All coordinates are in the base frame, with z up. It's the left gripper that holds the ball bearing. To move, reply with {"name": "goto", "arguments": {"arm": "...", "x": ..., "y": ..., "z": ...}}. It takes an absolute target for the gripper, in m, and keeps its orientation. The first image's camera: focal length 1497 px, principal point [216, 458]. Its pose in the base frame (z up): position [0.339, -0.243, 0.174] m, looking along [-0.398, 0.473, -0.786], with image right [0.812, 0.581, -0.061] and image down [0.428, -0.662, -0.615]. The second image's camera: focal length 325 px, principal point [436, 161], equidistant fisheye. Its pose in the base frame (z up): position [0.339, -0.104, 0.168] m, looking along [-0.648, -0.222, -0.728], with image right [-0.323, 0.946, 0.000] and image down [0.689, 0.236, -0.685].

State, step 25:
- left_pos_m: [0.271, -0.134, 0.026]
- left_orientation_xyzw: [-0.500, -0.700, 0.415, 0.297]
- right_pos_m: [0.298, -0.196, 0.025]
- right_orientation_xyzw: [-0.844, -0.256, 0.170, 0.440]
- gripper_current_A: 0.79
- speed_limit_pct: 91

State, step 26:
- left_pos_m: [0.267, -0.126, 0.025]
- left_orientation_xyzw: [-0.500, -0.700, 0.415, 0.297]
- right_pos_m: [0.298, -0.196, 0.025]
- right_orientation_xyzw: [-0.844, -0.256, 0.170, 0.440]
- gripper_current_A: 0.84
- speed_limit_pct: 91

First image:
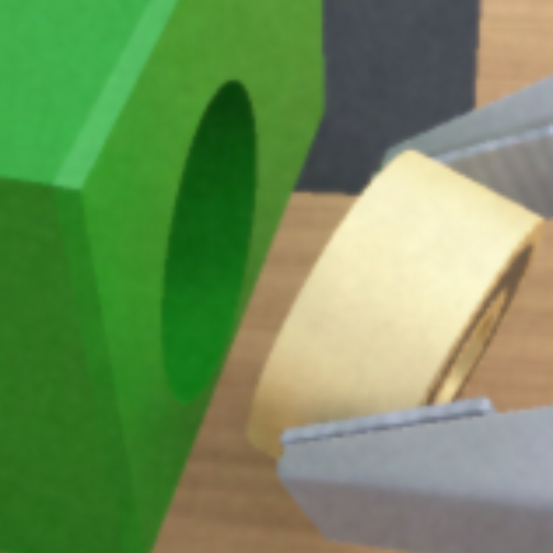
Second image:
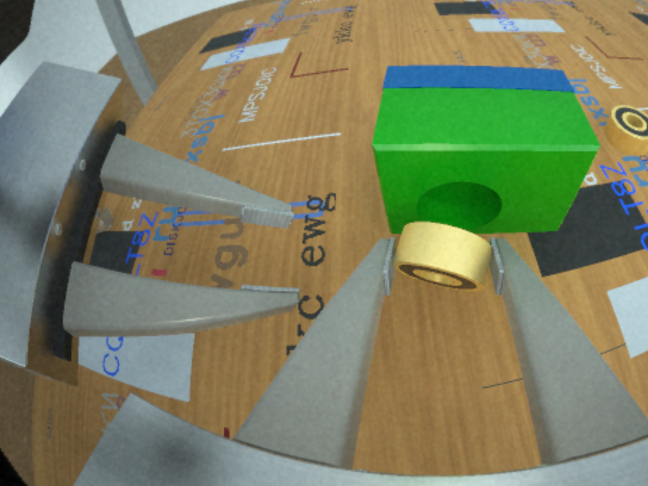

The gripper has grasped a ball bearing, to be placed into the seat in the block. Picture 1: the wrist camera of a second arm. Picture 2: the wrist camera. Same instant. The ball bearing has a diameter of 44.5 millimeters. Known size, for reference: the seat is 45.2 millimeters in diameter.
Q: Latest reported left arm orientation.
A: [-0.500, -0.700, 0.415, 0.297]

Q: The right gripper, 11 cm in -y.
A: {"name": "goto", "arguments": {"arm": "right", "x": 0.298, "y": -0.306, "z": 0.025}}
